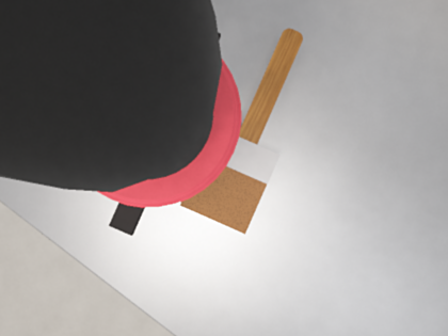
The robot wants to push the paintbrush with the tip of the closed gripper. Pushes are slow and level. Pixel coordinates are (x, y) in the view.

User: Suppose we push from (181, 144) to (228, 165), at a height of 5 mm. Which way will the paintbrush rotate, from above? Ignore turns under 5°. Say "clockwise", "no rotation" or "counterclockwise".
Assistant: counterclockwise
